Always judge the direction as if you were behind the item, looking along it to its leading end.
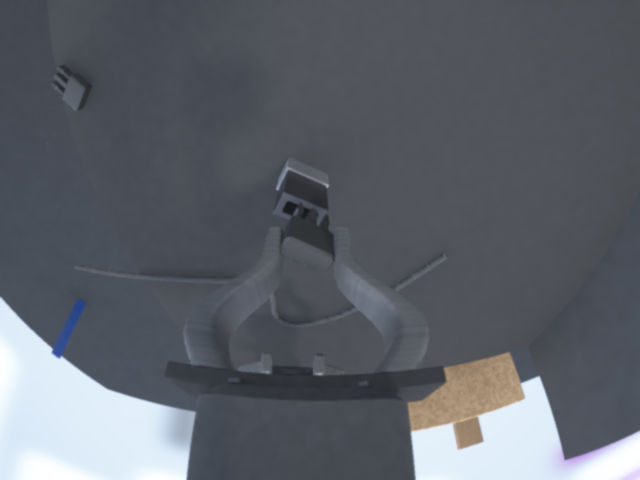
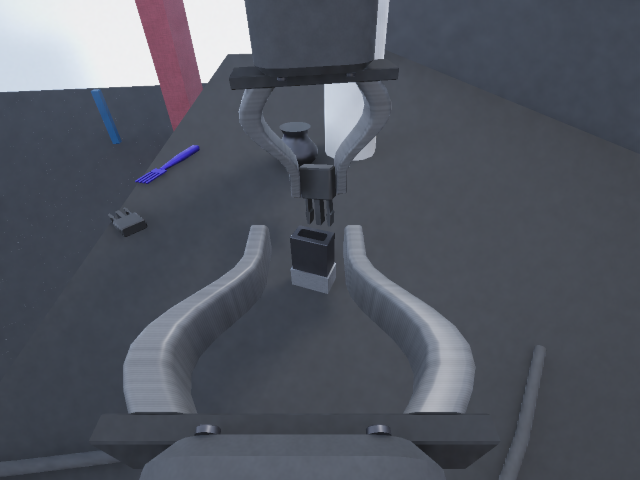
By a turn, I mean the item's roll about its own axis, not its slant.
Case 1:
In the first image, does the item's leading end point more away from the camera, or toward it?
Away
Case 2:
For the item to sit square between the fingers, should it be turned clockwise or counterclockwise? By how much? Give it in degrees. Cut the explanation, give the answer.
28 deg counterclockwise
